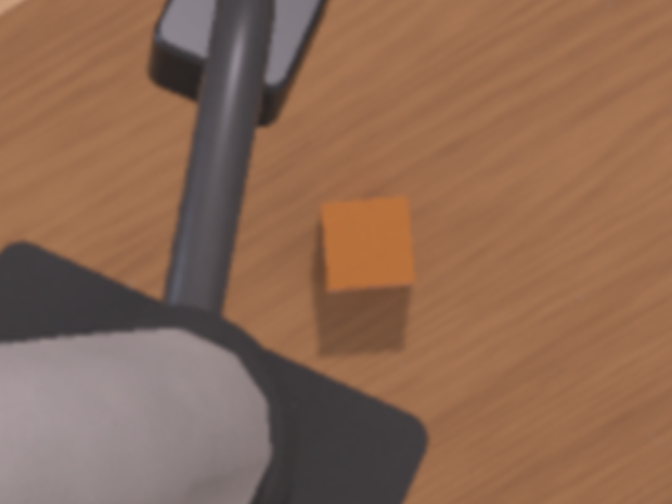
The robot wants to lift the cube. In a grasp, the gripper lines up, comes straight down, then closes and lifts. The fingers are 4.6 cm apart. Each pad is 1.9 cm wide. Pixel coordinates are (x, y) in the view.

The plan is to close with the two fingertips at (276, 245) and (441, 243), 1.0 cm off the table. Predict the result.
It's held firmly, and lifts cleanly.
